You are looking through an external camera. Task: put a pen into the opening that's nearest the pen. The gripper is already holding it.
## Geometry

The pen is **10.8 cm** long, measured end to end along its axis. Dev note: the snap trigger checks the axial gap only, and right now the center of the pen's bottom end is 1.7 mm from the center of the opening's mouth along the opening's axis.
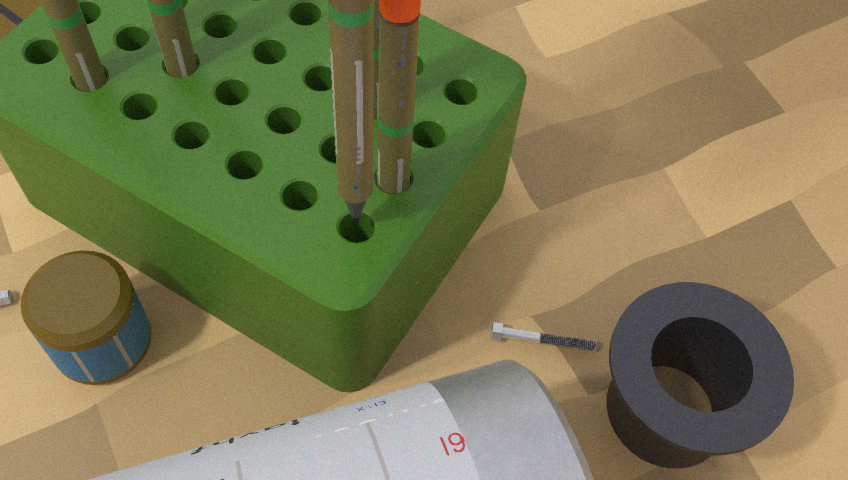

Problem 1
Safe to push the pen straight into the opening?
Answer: Yes. It's lined up and straight, so guide it straight in.
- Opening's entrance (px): [356, 225]
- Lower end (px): [356, 222]
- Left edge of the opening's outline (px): [338, 226]
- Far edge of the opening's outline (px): [356, 210]
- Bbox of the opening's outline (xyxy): [338, 210, 374, 241]
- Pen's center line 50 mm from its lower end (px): [352, 70]
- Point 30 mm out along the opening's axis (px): [354, 145]
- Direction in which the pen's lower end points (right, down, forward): [-0.05, 0.51, 0.86]
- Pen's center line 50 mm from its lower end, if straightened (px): [351, 71]
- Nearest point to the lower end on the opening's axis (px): [356, 221]
